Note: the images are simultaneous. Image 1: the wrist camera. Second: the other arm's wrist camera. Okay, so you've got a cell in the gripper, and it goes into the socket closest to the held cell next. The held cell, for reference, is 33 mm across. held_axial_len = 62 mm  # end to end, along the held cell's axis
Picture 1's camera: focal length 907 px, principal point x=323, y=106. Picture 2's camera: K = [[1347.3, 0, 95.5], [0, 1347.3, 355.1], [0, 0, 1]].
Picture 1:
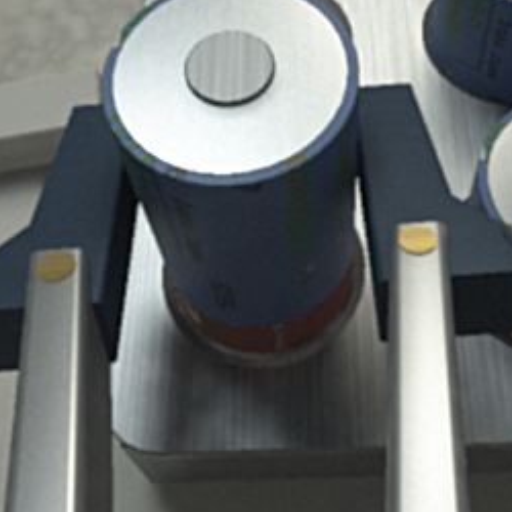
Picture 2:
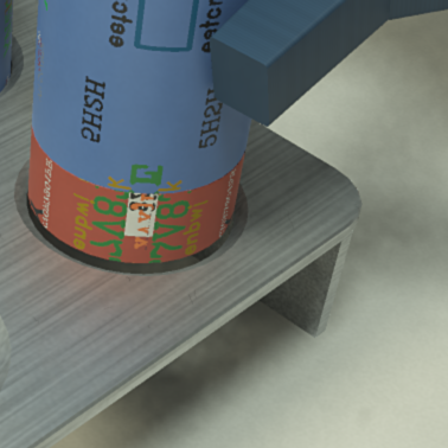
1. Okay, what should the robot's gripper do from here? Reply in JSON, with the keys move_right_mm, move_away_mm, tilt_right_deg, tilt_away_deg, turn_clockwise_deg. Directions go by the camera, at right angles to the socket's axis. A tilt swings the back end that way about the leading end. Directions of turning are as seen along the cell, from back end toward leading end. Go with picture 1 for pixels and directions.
{"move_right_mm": -0.1, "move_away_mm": 0.0, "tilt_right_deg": 0, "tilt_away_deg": 0, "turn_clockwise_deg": 0}
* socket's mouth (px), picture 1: x=263, y=266
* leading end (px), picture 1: x=264, y=266
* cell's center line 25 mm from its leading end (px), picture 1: x=253, y=202
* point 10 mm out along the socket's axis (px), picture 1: x=259, y=243
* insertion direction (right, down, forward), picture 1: [0.02, 0.55, 0.83]
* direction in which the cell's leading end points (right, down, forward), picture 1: [0.02, 0.55, 0.83]
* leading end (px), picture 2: x=131, y=196
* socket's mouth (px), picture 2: x=131, y=197
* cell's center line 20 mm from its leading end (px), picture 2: x=144, y=91
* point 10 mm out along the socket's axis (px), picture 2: x=138, y=146
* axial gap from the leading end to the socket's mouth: 0.2 mm
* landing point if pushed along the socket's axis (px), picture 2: x=131, y=197
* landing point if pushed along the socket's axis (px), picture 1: x=264, y=266

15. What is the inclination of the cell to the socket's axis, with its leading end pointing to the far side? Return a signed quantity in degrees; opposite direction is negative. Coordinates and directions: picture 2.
0
